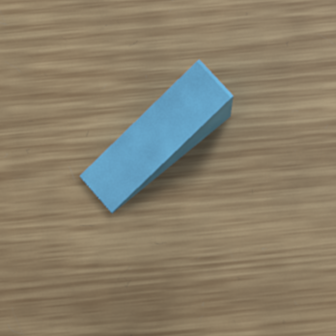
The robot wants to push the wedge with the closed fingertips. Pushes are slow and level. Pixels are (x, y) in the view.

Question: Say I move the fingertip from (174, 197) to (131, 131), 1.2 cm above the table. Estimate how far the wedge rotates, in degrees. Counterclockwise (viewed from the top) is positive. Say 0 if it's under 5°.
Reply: -44
